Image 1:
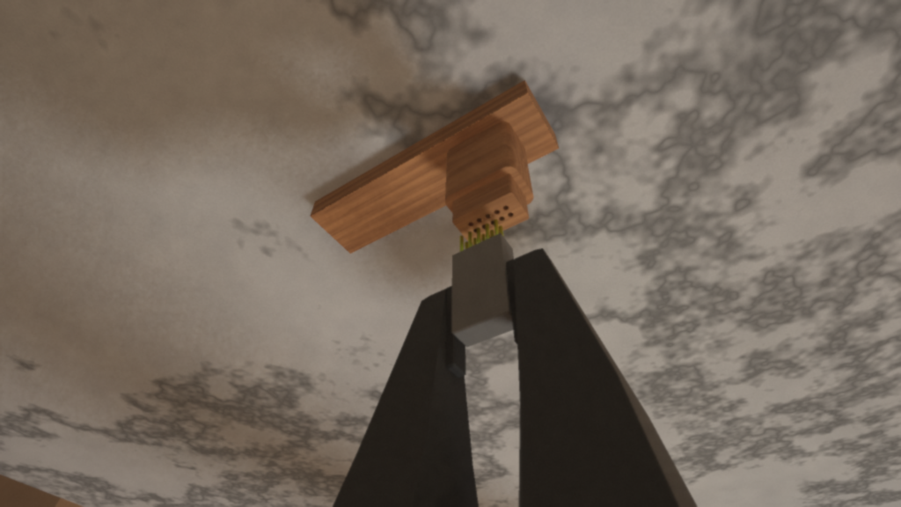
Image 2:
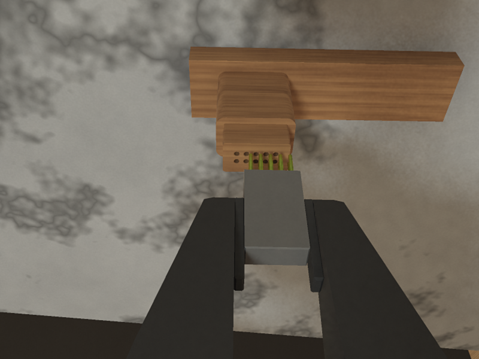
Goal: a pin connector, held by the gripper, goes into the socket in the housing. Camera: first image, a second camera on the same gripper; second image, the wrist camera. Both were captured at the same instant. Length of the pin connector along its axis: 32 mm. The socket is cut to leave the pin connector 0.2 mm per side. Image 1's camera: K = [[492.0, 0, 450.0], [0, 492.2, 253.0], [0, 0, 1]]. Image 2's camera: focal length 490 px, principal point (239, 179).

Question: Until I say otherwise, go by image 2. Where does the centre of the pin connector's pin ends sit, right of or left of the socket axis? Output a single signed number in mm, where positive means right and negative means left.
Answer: 4

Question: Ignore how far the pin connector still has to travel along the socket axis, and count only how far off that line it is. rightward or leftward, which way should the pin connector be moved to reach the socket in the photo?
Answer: leftward

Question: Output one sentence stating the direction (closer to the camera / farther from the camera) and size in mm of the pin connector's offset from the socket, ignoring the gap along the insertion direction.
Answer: The pin connector is 1 mm closer to the camera.

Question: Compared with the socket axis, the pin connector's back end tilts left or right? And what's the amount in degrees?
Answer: Left, 1 degree
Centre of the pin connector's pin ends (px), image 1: (480, 231)
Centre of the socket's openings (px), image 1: (490, 219)
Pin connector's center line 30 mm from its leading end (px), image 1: (486, 324)
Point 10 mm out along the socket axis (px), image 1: (492, 246)
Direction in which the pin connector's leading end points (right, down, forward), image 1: [0.00, -0.69, 0.73]
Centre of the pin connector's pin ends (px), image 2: (270, 159)
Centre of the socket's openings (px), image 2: (256, 158)
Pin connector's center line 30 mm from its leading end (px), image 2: (275, 250)
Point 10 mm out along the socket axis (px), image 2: (257, 184)
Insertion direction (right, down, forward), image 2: [-0.01, -0.69, 0.73]
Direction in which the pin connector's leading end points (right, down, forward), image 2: [0.00, -0.69, 0.73]
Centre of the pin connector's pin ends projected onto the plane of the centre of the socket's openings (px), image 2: (269, 155)
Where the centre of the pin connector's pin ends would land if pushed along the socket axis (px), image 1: (480, 228)

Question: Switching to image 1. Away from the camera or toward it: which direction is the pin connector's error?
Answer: Away from the camera.

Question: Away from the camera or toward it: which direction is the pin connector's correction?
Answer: Toward the camera.

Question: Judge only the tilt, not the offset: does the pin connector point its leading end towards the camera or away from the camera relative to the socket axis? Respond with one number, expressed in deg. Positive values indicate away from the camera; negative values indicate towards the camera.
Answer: 0
